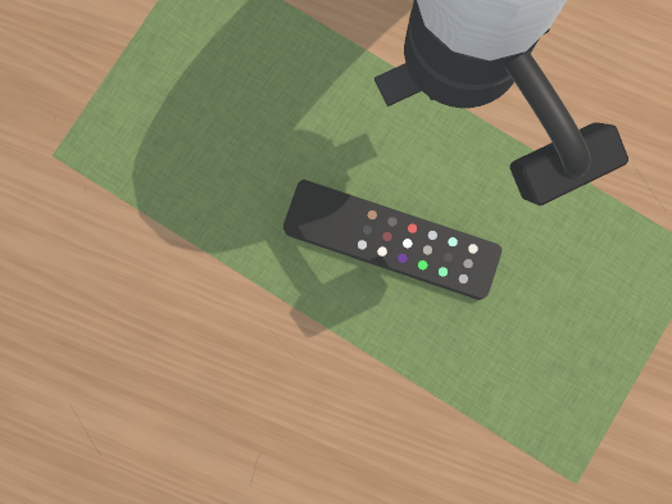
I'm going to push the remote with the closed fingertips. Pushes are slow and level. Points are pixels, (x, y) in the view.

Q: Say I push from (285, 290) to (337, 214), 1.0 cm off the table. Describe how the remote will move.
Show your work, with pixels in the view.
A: In the view, it goes mostly up.
The center of mass is at (391, 239).
The push's line passes left of the center of mass.
Pushing up, left of the center of mass, turns it clockwise.
Answer: It slides, and turns clockwise by about 20° (seen from above).
